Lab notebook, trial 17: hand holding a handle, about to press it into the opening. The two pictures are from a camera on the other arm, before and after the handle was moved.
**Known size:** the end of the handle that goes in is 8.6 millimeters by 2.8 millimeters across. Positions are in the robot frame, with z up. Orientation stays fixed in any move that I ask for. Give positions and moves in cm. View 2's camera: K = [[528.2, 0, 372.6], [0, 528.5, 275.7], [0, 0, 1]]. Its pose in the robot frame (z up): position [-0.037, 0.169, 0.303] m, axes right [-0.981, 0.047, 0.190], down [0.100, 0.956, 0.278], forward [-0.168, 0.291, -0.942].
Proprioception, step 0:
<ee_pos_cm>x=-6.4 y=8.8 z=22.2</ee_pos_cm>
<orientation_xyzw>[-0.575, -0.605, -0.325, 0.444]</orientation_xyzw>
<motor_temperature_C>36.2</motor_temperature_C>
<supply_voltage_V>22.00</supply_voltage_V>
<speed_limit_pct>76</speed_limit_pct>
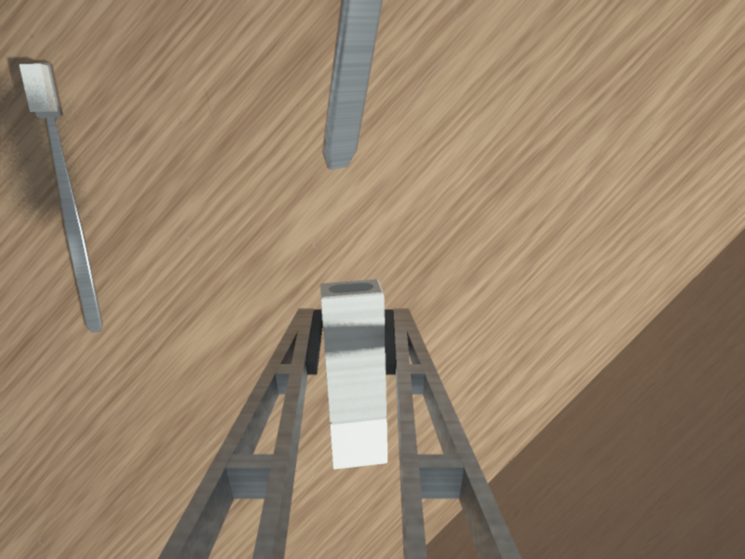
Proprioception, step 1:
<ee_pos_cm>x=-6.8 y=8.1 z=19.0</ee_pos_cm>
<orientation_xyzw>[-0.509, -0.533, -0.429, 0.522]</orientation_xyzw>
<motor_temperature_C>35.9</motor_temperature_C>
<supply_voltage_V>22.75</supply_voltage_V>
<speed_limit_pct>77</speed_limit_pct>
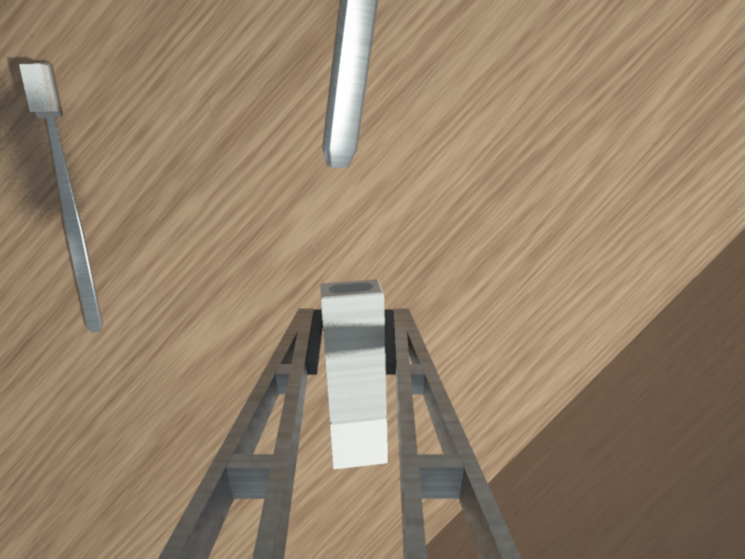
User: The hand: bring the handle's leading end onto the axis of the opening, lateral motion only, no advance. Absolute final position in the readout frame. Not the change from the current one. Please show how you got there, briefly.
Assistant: Now at x=-6.8 y=8.1 z=19.0
Move by x=-0.2 y=0.0 z=0.1
x: -6.8 - 0.2 = -7.0
y: 8.1 + 0.0 = 8.1
z: 19.0 + 0.1 = 19.1
=> x=-7.0 y=8.1 z=19.1
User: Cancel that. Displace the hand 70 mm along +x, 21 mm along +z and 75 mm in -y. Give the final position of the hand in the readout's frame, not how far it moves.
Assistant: x=0.2 y=0.6 z=21.1
